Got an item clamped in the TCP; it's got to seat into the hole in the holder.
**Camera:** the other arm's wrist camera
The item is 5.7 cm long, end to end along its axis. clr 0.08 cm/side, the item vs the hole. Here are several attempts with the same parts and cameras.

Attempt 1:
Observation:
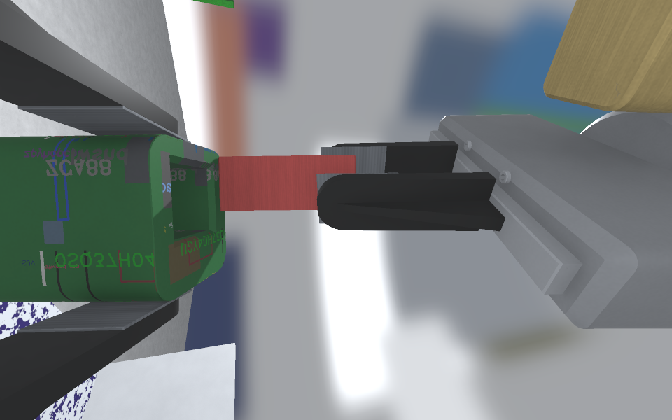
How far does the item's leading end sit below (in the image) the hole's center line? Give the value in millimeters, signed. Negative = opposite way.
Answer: -5.9
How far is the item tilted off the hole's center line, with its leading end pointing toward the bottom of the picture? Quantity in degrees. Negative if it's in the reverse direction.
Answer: 0
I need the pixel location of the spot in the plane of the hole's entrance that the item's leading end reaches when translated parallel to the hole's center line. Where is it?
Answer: [229, 184]
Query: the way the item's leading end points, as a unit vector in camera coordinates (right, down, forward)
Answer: [-1.00, 0.01, 0.01]
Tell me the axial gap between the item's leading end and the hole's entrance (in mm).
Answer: 0.1 mm

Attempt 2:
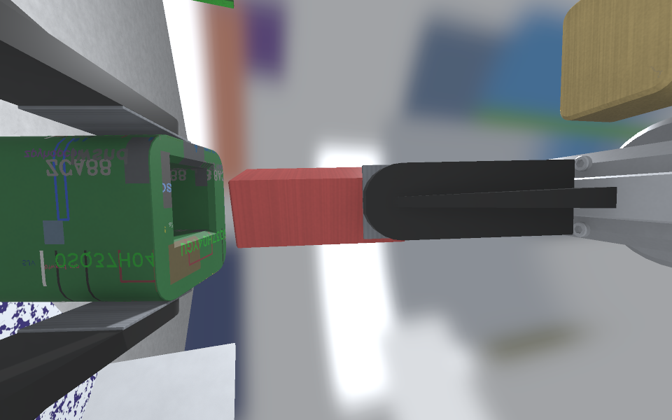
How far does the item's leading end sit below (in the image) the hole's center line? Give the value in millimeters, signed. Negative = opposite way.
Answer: 2.0
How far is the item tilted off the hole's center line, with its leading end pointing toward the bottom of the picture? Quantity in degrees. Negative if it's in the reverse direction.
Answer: 1
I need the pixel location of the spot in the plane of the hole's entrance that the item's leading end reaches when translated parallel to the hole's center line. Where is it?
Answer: [198, 206]
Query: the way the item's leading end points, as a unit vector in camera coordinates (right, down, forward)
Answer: [-1.00, 0.03, -0.08]
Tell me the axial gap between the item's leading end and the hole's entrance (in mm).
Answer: 15.1 mm

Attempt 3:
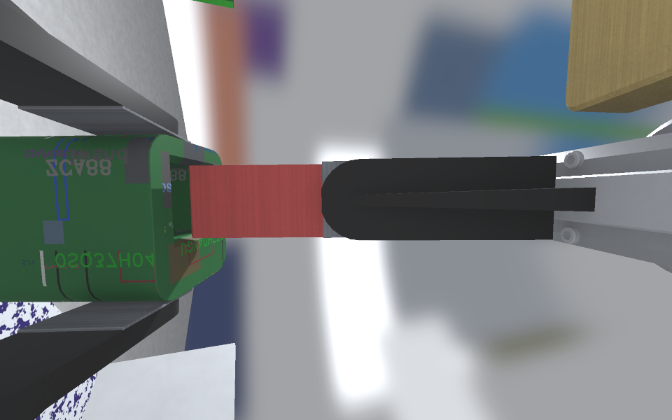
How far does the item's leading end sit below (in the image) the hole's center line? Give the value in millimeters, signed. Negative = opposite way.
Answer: 0.3
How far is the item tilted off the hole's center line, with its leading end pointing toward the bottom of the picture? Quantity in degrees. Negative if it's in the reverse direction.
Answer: 0
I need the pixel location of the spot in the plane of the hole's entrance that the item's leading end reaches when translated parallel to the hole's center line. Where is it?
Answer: [196, 201]
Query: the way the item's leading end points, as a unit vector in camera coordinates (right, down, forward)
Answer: [-1.00, 0.01, 0.01]
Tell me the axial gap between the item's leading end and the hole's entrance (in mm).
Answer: 3.6 mm

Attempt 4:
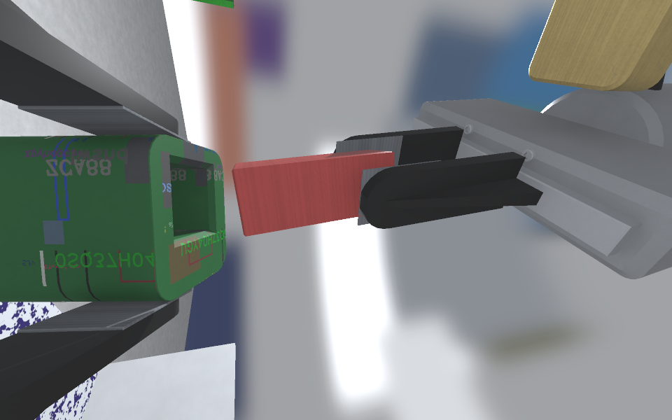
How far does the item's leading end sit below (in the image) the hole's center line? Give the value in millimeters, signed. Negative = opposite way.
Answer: -0.9
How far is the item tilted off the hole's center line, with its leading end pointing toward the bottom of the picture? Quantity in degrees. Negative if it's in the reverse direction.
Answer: 8
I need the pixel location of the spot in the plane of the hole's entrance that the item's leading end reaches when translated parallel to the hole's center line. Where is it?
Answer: [200, 197]
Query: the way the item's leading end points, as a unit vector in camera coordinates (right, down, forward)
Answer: [-0.95, 0.16, -0.27]
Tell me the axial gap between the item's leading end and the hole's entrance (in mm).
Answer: 13.9 mm

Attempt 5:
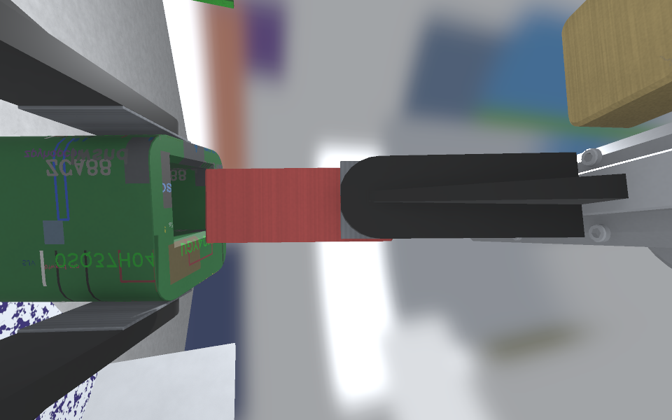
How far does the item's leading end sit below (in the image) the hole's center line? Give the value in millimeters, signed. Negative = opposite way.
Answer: 2.3
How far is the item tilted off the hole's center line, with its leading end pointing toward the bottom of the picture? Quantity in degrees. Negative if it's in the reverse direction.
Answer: 0
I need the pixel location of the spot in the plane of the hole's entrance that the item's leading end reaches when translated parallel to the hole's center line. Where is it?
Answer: [194, 206]
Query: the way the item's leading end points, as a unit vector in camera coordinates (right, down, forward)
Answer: [-1.00, 0.01, 0.00]
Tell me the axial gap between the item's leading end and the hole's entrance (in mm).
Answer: 9.1 mm

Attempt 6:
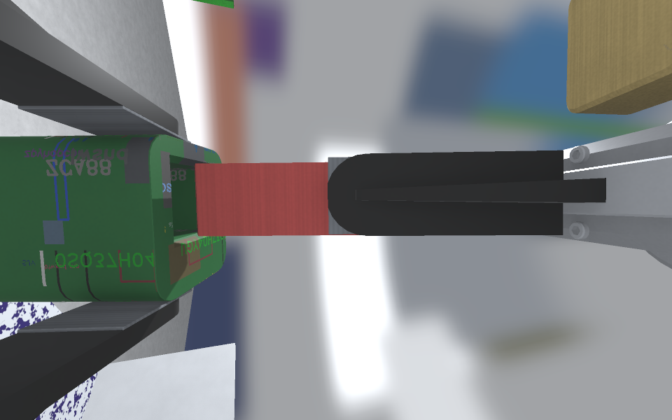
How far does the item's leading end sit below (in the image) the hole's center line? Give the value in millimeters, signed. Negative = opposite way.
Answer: -0.3
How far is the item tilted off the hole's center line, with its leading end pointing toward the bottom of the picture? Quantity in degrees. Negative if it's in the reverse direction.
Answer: 0
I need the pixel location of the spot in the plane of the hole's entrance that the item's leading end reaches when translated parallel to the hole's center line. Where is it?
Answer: [196, 199]
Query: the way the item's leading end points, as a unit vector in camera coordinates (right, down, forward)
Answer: [-1.00, 0.01, 0.01]
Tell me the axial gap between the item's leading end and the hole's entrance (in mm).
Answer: 5.4 mm

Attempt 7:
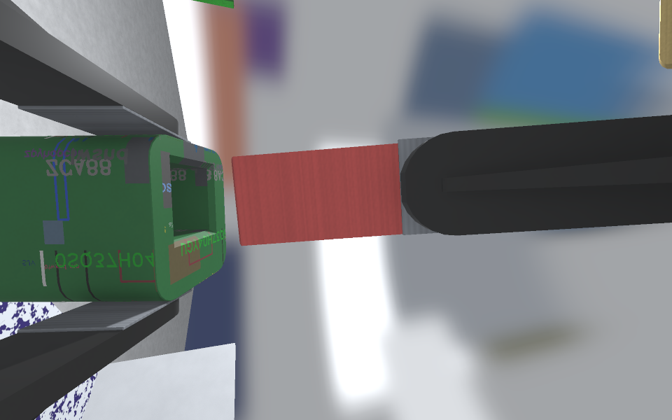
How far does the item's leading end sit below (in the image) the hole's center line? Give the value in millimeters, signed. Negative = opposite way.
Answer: 0.2
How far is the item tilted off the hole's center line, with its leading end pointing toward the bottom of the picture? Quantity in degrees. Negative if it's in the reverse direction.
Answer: 4
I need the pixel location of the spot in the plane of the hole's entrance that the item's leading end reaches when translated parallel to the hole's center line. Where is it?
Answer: [168, 201]
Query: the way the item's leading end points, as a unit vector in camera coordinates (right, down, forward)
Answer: [-1.00, 0.08, 0.02]
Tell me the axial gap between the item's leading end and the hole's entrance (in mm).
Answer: 23.7 mm

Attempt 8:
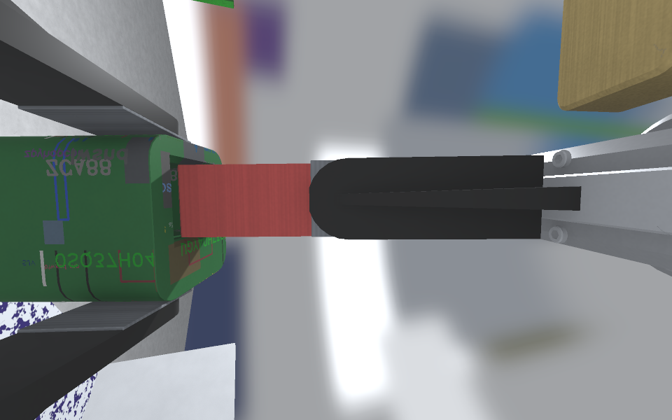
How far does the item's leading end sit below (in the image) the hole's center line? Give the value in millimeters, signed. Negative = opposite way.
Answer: 0.0
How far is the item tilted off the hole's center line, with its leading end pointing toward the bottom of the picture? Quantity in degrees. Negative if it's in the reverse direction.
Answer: 0
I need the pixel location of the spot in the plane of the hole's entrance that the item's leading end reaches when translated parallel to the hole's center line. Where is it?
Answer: [196, 200]
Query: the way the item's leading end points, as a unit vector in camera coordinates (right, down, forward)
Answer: [-1.00, 0.01, 0.01]
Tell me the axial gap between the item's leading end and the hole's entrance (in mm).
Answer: 0.2 mm
